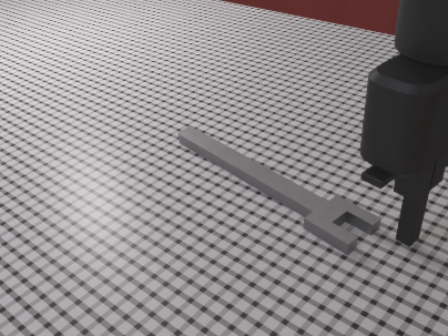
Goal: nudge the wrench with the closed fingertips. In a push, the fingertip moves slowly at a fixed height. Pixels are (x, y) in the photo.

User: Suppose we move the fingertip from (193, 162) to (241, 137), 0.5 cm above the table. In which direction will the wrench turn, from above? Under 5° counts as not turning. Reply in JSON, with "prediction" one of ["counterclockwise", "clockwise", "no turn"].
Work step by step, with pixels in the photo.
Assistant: In the photo, it goes mostly right.
The center of mass is at (268, 182).
The push's line passes above the center of mass.
Pushing right, above the center of mass, turns it clockwise.
Answer: {"prediction": "clockwise"}
